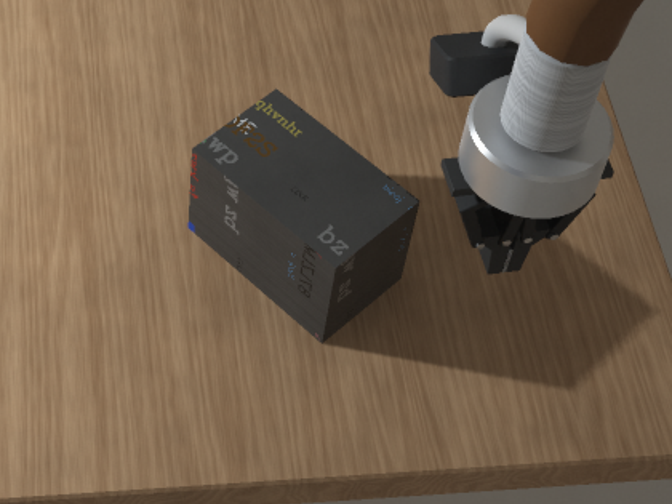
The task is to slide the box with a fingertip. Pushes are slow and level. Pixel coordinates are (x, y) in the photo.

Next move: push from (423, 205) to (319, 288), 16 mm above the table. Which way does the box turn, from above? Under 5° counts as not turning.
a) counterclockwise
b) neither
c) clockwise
c
